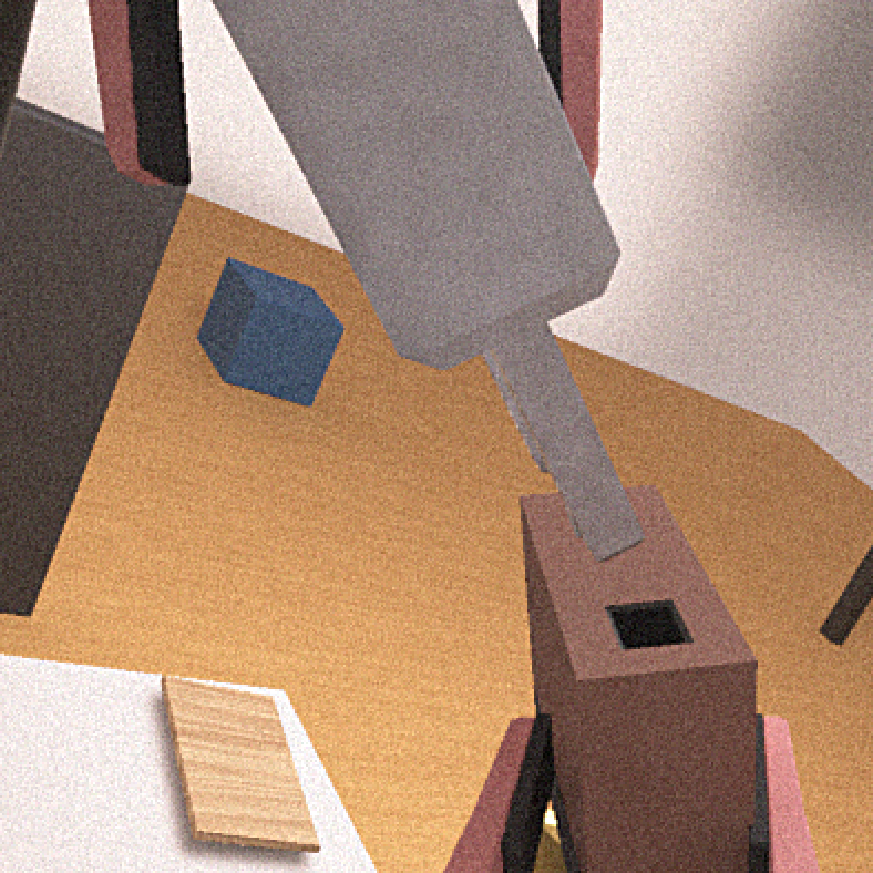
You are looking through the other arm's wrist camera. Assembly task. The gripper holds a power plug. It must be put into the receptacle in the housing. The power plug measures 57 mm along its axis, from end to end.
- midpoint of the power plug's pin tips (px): (583, 495)
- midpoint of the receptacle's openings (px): (622, 566)
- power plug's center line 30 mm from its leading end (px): (410, 131)
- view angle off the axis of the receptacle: 66 deg
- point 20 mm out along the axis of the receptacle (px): (614, 324)
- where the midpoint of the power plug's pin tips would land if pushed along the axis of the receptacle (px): (586, 557)
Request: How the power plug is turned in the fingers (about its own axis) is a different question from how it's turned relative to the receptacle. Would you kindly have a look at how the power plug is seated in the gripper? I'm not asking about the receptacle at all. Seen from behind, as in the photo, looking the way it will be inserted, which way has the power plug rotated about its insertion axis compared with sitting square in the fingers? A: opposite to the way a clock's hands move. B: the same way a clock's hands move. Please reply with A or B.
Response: A
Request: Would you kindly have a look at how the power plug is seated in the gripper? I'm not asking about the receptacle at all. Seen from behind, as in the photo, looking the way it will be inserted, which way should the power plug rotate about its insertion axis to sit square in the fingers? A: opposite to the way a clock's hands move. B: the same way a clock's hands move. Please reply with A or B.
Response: B
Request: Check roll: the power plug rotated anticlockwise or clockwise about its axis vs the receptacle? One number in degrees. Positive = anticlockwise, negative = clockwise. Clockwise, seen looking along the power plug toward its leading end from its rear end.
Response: 4
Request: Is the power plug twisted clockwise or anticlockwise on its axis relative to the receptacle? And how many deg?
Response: anticlockwise, 4 deg
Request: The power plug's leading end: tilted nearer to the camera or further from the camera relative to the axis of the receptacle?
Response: further
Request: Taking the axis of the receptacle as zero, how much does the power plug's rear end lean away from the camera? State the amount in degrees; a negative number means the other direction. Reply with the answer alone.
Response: -3
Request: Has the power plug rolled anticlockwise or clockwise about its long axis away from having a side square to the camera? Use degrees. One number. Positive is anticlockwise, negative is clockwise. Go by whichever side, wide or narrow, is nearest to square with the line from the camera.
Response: 3
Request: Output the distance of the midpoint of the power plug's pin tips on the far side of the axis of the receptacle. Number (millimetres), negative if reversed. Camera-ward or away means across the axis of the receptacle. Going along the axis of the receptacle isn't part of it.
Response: 2.2
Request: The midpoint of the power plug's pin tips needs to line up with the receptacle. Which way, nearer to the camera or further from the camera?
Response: nearer
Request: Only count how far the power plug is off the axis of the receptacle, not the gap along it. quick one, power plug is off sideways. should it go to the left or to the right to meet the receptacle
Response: to the right
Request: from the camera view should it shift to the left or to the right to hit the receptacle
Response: to the right
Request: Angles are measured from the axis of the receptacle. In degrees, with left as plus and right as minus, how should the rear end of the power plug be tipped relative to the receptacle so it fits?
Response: -21°
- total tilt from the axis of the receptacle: 21 deg
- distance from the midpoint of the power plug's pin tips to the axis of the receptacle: 3.7 mm
